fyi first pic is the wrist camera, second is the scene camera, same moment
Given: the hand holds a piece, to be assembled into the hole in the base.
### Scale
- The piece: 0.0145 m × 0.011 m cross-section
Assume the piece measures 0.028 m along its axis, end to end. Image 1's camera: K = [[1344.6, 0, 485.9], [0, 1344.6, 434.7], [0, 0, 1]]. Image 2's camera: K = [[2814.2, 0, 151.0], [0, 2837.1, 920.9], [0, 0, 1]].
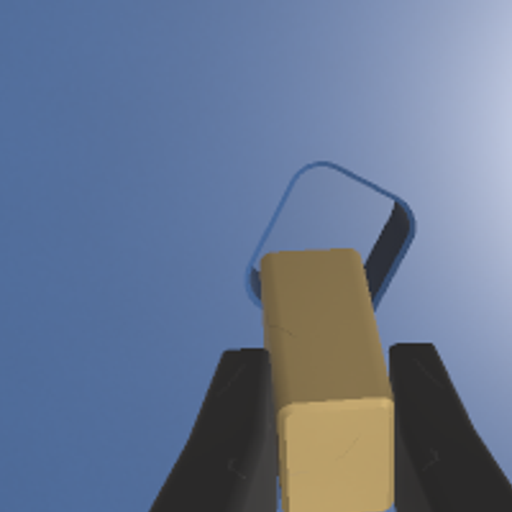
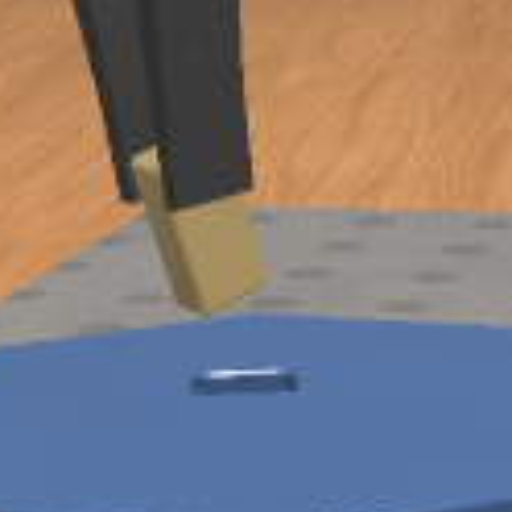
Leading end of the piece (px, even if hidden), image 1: [311, 303]
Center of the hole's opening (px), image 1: [330, 254]
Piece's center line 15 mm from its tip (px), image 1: [325, 383]
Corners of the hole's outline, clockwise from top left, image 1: [309, 156], [420, 214], [350, 346], [239, 293]
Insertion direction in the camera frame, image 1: [-0.18, -0.35, 0.92]
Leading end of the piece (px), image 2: [223, 294]
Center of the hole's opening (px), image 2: [244, 381]
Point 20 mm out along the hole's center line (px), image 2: [241, 268]
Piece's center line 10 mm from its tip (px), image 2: [206, 242]
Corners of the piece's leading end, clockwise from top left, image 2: [179, 306], [239, 272], [267, 282], [206, 316]
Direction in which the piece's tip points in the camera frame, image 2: [0.31, 0.78, 0.54]
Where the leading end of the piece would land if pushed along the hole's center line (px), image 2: [225, 379]
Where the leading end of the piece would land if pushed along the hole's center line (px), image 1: [303, 270]
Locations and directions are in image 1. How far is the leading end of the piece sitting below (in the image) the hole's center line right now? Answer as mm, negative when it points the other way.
1.9
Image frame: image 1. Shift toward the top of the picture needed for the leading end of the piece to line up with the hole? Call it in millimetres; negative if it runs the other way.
1.9
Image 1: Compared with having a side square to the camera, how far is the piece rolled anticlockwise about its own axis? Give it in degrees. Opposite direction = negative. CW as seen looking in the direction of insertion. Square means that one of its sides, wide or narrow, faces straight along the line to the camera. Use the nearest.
-7
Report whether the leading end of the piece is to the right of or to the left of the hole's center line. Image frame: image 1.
Left
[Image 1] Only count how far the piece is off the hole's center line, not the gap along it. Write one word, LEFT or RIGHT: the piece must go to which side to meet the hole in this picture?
RIGHT
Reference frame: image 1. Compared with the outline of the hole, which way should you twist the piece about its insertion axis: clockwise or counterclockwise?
Twist it clockwise.
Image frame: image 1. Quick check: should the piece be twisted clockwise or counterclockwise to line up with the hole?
clockwise
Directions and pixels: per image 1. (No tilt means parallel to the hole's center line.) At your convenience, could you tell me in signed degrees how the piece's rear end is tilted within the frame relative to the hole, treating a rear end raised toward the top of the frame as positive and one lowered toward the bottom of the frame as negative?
-18°
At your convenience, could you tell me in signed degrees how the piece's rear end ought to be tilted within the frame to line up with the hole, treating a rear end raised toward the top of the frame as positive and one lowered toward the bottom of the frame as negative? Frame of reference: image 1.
+18°
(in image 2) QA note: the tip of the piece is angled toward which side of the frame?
Right
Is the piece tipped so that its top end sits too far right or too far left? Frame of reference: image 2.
left
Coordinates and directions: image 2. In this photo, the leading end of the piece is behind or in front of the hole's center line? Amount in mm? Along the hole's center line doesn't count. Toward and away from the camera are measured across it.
1.9 mm behind
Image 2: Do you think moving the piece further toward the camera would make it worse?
No
